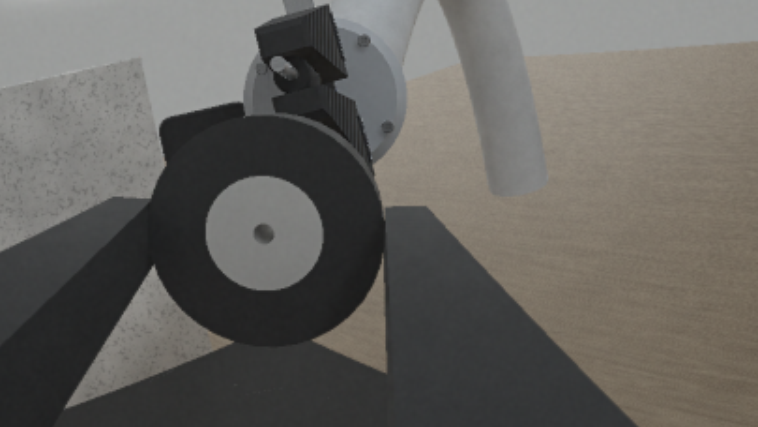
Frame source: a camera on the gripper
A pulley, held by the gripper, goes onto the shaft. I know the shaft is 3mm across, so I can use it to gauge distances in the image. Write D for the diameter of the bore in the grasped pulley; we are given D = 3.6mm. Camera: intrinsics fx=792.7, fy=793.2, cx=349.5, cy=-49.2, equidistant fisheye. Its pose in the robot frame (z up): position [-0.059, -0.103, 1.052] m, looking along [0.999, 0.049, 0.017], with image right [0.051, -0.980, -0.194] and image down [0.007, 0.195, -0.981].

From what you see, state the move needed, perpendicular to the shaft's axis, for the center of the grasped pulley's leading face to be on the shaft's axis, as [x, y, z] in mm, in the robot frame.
[6.6, -5.1, 28.8]

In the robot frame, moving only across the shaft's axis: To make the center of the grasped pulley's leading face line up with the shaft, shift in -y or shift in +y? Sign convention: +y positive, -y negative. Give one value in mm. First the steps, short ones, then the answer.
Move right ≈ -0.3 mm, along [0.02, -0.98, -0.19]
Move down in the image ≈ -30.0 mm, along [-0.22, 0.18, -0.96]
y: -0.3 × -0.98 + -30.0 × 0.18 = -5.1 mm
Answer: -5.1

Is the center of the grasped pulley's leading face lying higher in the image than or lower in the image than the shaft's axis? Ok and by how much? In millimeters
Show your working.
Leading end at x=276, y=218, shaft at x=277, y=63
Gap along the axis ≈ 3.7 mm
Pushed straight on, it lands at x=278, y=216
Its miss has a component of 153.2 px down in the image
Scale that way ≈ 5.11 px/mm
Offset = 153.2 / 5.11 = 30.0 mm
Answer: lower, 30.0 mm

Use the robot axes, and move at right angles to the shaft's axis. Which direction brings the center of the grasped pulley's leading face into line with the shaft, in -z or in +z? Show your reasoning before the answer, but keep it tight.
Move right ≈ -0.3 mm, along [0.02, -0.98, -0.19]
Move down in the image ≈ -30.0 mm, along [-0.22, 0.18, -0.96]
z: -0.3 × -0.19 + -30.0 × -0.96 = 28.9 mm
Answer: +z

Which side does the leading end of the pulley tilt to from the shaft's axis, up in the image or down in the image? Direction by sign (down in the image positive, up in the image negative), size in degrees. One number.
-3

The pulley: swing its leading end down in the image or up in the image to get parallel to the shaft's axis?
down
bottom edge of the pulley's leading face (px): x=277, y=319
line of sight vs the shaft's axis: 8°
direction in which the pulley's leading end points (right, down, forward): [0.03, 0.18, 0.98]
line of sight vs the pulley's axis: 11°
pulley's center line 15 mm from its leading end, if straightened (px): x=265, y=227
